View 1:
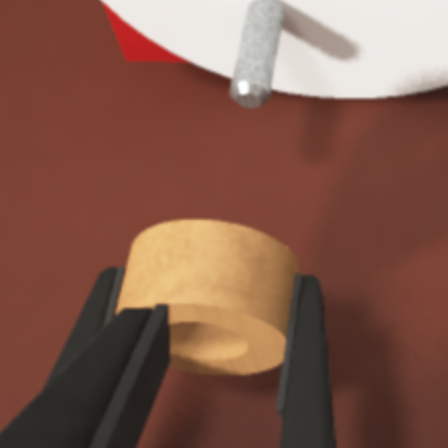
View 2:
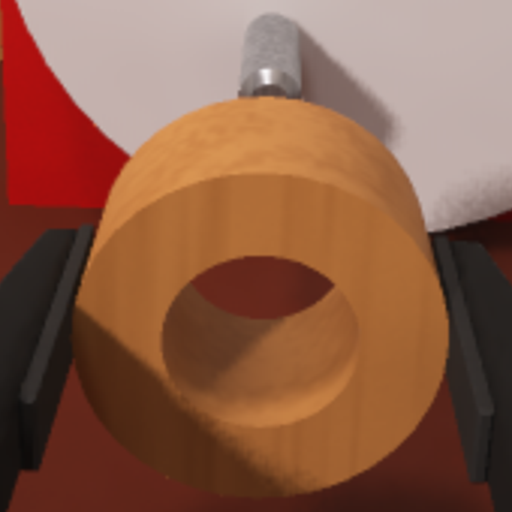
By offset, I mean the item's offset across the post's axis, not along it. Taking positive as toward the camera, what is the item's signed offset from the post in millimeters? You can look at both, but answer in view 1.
+0.9 mm
